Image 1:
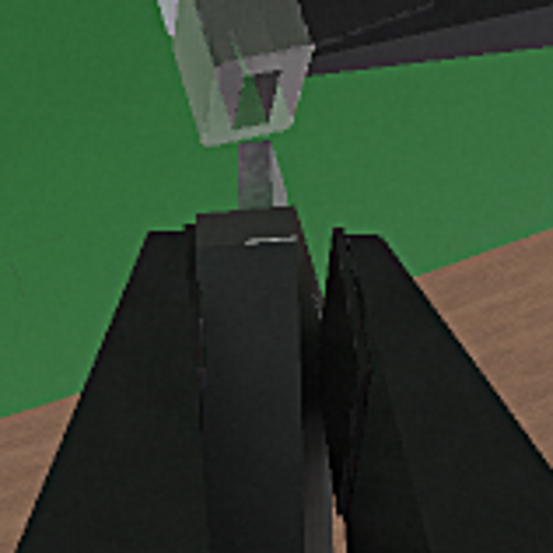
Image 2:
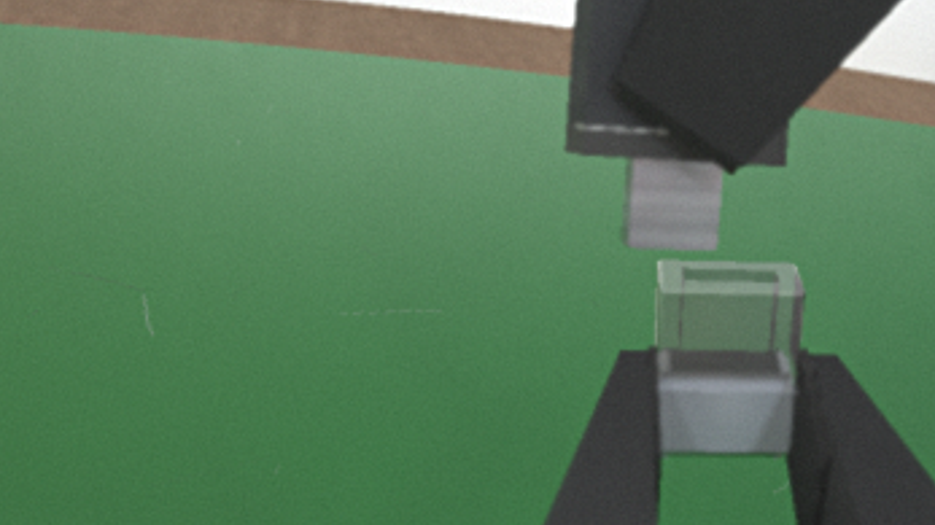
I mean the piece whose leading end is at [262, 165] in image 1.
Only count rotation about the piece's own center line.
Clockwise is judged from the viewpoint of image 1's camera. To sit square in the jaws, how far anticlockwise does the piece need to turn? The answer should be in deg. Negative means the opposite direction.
-14.3

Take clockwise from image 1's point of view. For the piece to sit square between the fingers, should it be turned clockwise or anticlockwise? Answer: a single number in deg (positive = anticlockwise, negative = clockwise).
-14.3
